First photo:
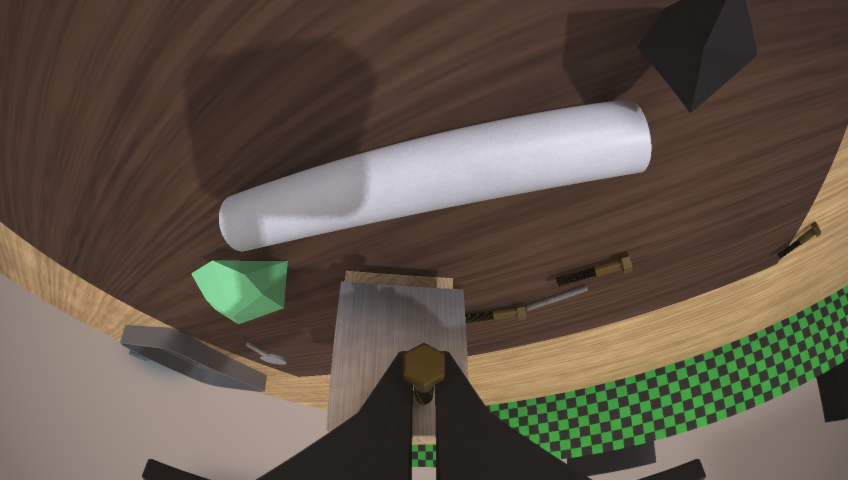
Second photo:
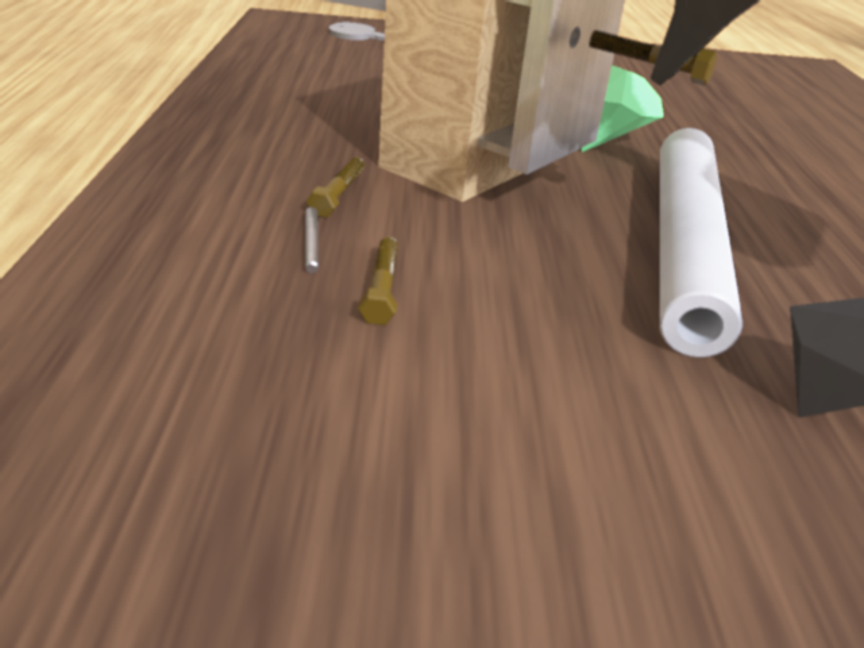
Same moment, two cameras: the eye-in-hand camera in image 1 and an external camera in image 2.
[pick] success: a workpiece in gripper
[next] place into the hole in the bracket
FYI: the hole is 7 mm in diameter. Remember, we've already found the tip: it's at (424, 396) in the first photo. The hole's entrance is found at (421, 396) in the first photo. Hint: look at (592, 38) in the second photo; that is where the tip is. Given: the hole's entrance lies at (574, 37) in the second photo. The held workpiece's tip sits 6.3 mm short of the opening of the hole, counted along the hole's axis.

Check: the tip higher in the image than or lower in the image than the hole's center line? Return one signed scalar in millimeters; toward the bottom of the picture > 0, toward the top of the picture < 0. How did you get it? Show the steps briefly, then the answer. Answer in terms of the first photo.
Tip at (424, 396), hole at (421, 396)
Gap along the axis ≈ 6.3 mm
Pushed straight in, it lands at (421, 399)
Its miss has a component of 3.0 px toward the bottom of the picture
Scale that way ≈ 2.74 px/mm
Offset = 3.0 / 2.74 = 1.1 mm
Answer: +1.1
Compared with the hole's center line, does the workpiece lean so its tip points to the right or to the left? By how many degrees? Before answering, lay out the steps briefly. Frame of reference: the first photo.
Tip at (424, 396)
30 mm back along its center line: (424, 374)
If it were straight, that would be at (440, 377)
The difference has a component of 16.3 px to the left
At about 3.92 px/mm, that's 16.3 / 3.92 = 4.2 mm
Its rear end leans asin(4.2 / 30) = 8° that way, so its tip points to the right
Answer: 8 degrees right
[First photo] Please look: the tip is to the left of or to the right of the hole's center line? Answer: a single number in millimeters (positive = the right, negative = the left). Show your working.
Tip at (424, 396), hole at (421, 396)
Gap along the axis ≈ 6.3 mm
Pushed straight in, it lands at (421, 399)
Its miss has a component of 0.1 px to the left
Scale that way ≈ 2.85 px/mm
Offset = 0.1 / 2.85 = 0.0 mm
Answer: 0.0
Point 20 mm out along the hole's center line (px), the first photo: (430, 385)
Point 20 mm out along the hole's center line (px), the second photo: (629, 51)
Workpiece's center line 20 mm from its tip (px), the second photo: (651, 53)
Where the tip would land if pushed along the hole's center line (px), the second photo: (575, 34)
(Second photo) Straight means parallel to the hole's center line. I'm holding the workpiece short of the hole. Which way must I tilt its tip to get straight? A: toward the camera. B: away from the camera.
B
